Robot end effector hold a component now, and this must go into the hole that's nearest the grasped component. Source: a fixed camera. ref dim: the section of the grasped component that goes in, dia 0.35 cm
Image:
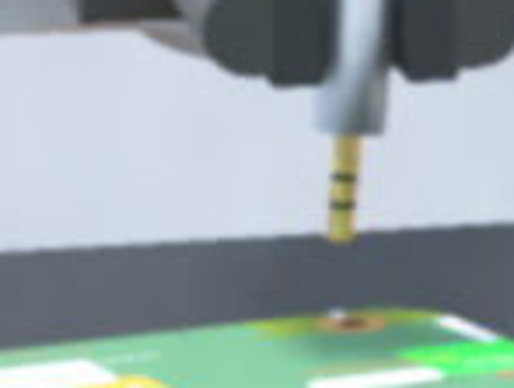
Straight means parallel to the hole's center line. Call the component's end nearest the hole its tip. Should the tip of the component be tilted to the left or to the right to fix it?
The tip should be tilted to the right.
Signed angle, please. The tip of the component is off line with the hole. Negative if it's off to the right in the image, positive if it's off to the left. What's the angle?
5°
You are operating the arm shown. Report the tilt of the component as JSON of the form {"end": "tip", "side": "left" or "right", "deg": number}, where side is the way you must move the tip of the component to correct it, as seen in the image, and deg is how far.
{"end": "tip", "side": "right", "deg": 5}
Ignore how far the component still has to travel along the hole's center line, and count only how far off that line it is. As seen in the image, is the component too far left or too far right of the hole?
Too far left
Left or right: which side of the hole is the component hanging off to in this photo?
left
